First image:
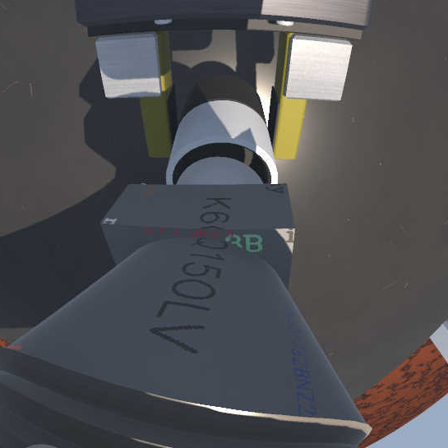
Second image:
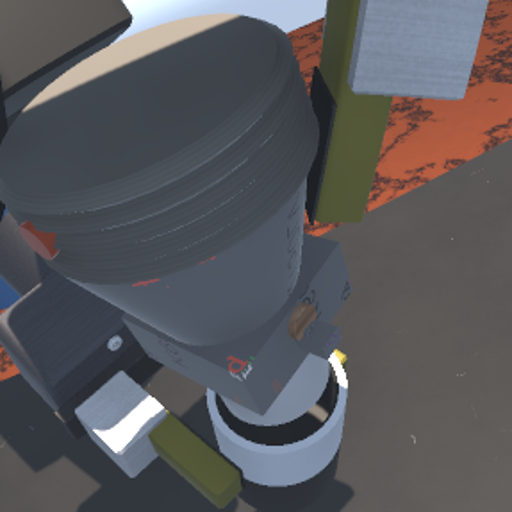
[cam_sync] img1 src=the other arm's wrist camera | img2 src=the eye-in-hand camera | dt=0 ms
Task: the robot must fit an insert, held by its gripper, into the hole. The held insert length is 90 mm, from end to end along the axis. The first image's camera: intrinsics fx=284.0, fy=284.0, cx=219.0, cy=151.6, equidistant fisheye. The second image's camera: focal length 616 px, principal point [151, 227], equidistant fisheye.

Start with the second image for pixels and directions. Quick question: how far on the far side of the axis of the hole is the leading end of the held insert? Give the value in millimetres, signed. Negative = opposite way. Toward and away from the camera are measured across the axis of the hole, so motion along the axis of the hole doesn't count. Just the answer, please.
-0.3

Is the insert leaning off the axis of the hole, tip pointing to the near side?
Yes

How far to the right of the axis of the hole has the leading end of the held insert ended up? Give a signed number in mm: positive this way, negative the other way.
0.0

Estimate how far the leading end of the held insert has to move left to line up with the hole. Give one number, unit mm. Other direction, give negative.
0.0

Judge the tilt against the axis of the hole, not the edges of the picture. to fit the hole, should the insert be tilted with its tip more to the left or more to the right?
left

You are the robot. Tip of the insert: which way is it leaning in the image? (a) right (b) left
a
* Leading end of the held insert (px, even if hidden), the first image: [221, 195]
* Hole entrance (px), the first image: [221, 183]
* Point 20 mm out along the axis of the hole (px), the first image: [220, 229]
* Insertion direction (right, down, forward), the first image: [0.02, -0.59, 0.81]
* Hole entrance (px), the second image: [276, 388]
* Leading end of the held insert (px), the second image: [275, 379]
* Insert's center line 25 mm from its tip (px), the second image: [247, 322]
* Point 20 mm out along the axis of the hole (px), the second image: [273, 349]
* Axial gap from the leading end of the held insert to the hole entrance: 5.8 mm
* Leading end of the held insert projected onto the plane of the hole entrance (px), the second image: [276, 389]
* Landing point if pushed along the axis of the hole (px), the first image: [221, 183]
